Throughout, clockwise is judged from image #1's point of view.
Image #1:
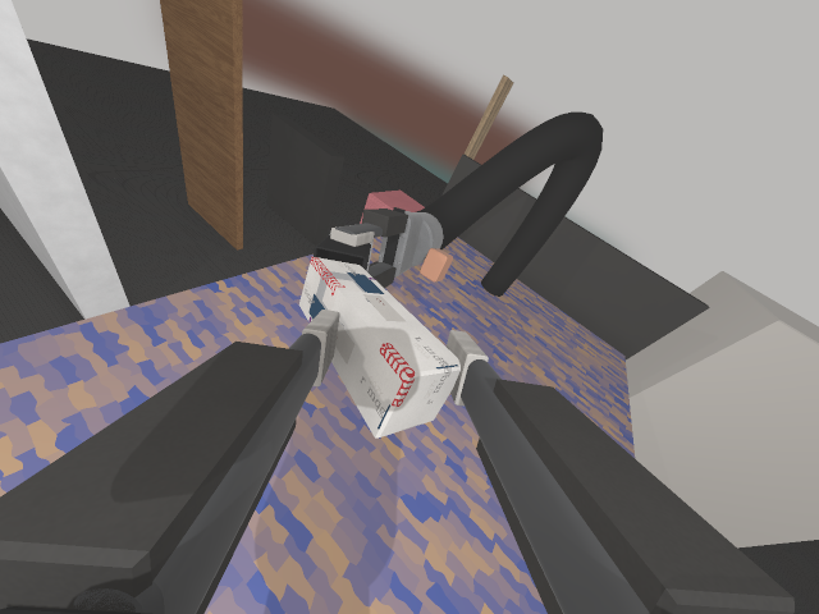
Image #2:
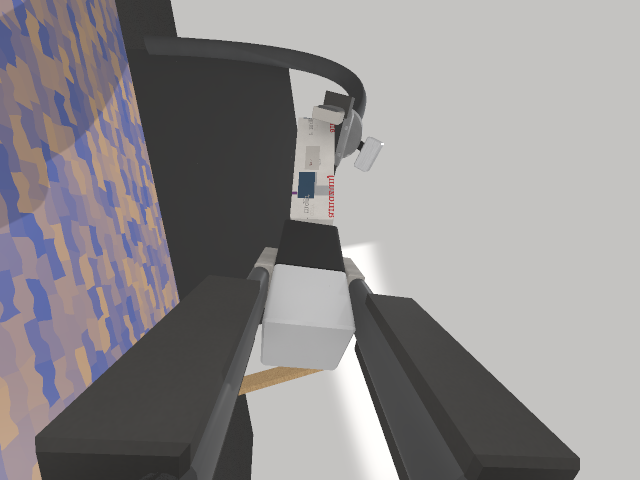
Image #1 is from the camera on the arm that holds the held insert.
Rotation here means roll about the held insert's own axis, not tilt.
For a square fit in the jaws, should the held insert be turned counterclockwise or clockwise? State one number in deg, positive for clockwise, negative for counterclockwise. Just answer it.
-13
